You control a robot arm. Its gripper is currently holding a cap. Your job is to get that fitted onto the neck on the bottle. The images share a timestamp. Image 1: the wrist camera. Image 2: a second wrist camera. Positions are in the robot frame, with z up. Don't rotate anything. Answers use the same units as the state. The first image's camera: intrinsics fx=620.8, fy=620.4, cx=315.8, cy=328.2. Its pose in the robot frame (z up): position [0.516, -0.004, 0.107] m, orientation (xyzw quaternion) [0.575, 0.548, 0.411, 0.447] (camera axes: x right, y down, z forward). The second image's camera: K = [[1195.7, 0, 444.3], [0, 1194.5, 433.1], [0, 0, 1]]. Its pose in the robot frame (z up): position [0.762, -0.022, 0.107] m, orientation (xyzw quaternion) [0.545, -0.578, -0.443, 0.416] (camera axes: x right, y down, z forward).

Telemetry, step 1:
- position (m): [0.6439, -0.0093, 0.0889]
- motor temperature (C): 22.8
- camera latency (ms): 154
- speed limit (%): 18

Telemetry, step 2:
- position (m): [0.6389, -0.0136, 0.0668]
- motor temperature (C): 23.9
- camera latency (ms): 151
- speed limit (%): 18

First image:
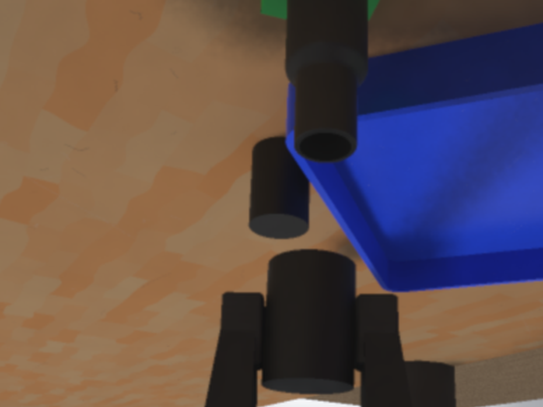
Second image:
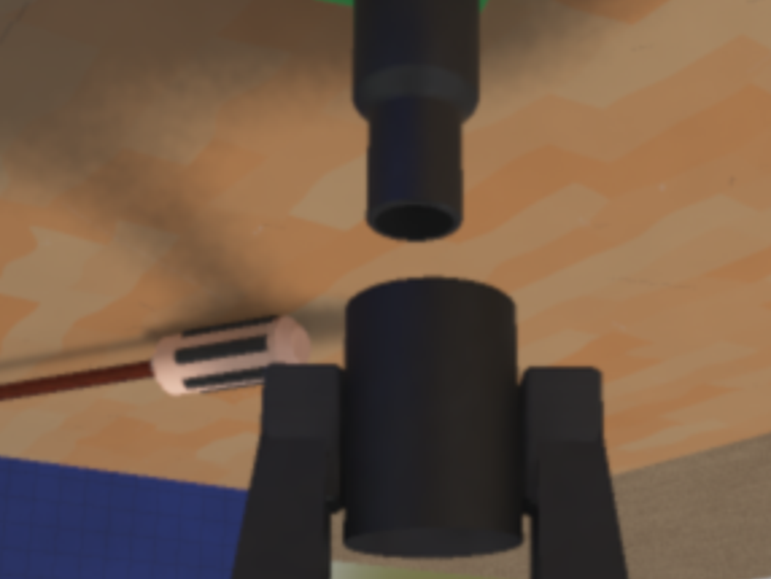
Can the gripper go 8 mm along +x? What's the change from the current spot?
[0.0080, 0.0000, 0.0000]

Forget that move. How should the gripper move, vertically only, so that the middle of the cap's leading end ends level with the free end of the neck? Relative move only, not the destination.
[0.0000, 0.0000, -0.0180]

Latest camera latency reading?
151 ms
